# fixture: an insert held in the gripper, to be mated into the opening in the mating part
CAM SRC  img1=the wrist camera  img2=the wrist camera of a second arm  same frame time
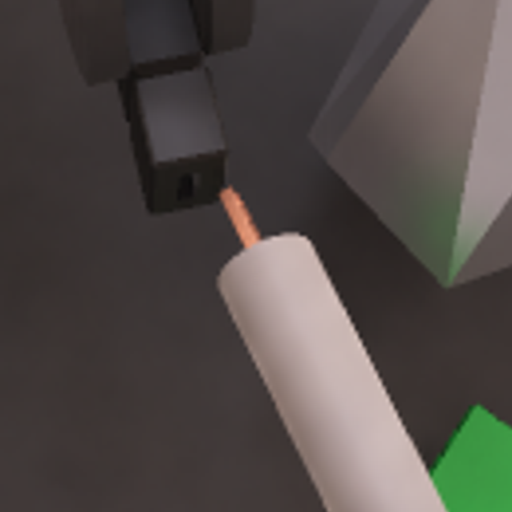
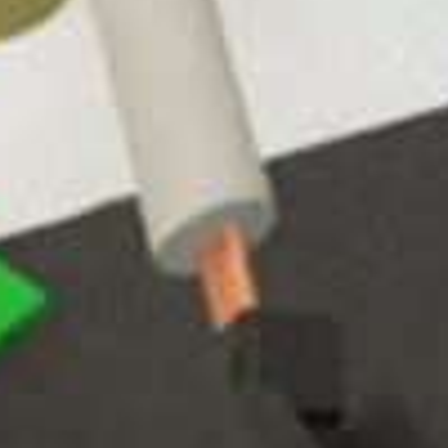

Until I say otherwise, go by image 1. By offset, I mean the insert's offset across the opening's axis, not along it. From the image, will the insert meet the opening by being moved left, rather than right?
Yes
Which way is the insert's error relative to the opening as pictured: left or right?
Right
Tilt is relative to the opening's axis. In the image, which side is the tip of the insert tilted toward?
Left
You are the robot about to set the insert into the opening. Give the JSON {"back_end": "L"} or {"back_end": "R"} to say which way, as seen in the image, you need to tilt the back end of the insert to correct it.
{"back_end": "L"}
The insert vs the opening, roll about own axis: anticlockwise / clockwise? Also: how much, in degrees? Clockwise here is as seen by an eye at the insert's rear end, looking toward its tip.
Hard to tell from this view: somewhere between 10° anticlockwise and 44° anticlockwise. I'd look again from closer, or from another side.
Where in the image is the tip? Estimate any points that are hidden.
(230, 197)
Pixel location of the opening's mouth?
(188, 186)
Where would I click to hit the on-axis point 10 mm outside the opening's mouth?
(212, 287)
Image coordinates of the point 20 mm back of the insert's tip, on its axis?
(325, 387)
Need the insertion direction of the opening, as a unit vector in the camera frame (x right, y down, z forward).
[-0.20, -0.96, 0.20]
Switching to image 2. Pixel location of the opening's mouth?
(283, 338)
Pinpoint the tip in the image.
(236, 319)
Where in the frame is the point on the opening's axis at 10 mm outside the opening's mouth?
(277, 227)
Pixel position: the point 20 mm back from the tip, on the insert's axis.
(179, 106)
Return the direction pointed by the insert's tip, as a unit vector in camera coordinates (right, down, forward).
[0.17, 0.92, -0.37]
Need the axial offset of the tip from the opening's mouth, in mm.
1.7
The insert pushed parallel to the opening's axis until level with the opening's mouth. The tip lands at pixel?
(237, 338)
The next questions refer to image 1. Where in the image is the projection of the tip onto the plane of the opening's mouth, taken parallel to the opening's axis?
(225, 179)
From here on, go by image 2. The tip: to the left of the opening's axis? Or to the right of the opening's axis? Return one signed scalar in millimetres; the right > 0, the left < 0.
-3.5
